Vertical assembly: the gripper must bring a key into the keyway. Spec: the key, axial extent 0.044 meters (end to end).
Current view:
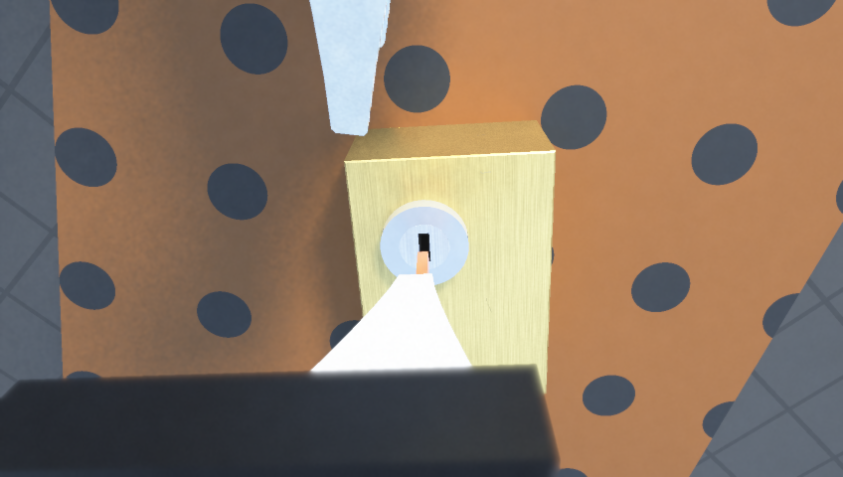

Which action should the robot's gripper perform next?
It's lined up and straight, so push it straight in.
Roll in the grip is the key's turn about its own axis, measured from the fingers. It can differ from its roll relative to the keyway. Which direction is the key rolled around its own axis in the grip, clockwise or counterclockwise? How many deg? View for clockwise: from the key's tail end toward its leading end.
0 degrees
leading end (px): (423, 260)
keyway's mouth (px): (424, 247)
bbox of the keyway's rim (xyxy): [418, 233, 430, 261]
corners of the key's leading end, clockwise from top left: (418, 256), (428, 256), (429, 264), (419, 265)
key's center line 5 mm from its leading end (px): (423, 269)
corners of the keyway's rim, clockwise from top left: (418, 233), (429, 233), (430, 261), (419, 261)
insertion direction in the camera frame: [0.03, -0.42, 0.91]
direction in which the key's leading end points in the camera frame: [0.03, -0.42, 0.91]
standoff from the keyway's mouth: 8.3 mm
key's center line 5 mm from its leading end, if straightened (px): (423, 269)
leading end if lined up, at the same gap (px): (423, 260)
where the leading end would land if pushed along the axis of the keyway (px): (424, 247)
